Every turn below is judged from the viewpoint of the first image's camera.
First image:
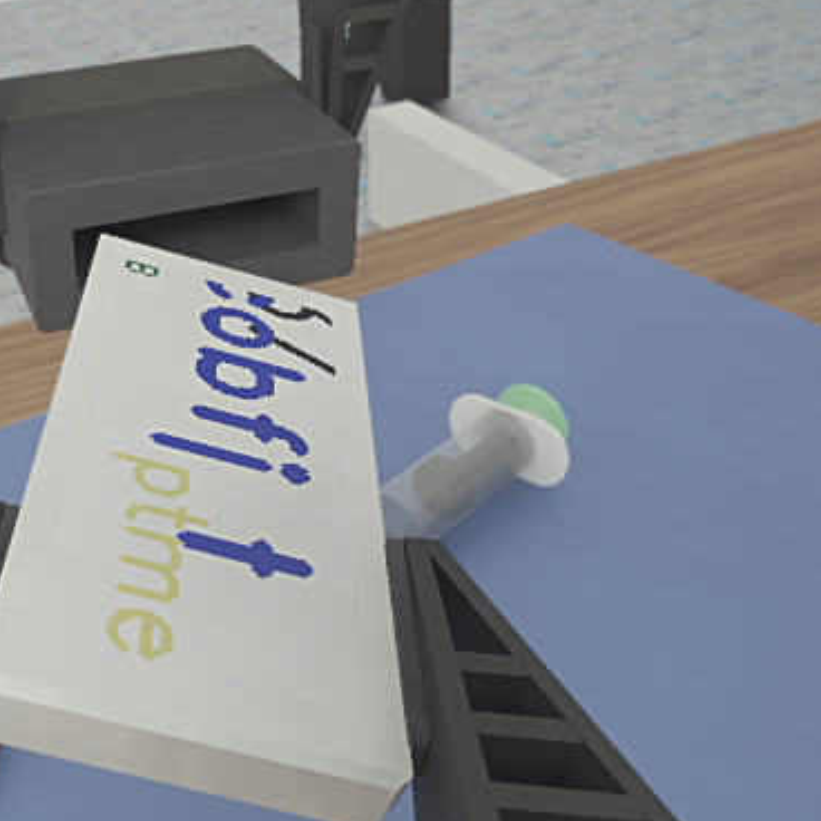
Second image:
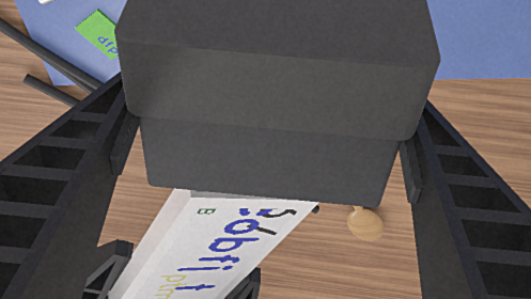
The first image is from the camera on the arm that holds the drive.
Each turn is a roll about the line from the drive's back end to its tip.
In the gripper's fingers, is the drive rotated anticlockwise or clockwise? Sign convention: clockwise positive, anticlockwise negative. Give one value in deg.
+12

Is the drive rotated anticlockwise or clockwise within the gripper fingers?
Clockwise
